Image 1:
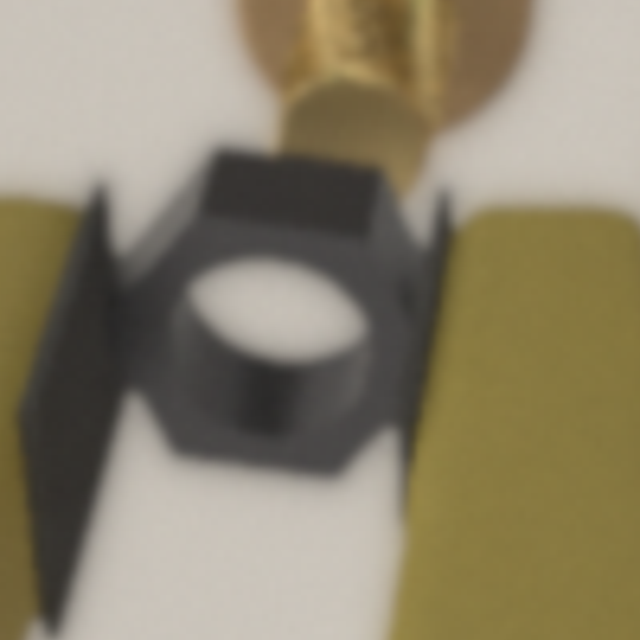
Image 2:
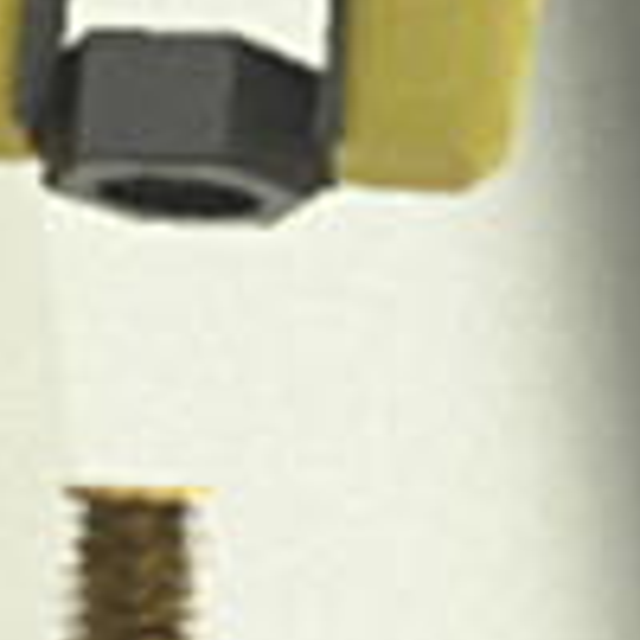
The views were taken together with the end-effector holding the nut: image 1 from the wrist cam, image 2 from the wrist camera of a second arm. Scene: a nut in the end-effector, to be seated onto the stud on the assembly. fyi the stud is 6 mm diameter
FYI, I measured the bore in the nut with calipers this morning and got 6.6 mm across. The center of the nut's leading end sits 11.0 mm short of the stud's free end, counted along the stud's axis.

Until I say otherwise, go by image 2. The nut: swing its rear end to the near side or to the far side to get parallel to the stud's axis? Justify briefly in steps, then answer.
If it were straight, the nut would be seen about 95° from end-on
It's seen about 104° from end-on
Its rear end leans 104 - 95 = 9° to the far side, so its leading end points to the near side
=> Near side

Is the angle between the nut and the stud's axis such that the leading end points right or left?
Left
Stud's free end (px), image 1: [350, 148]
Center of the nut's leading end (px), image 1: [287, 272]
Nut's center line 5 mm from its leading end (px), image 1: [268, 351]
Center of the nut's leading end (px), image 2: [179, 197]
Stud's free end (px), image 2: [136, 484]
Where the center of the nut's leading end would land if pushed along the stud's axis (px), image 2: [169, 485]
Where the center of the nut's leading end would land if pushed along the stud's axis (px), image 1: [316, 158]
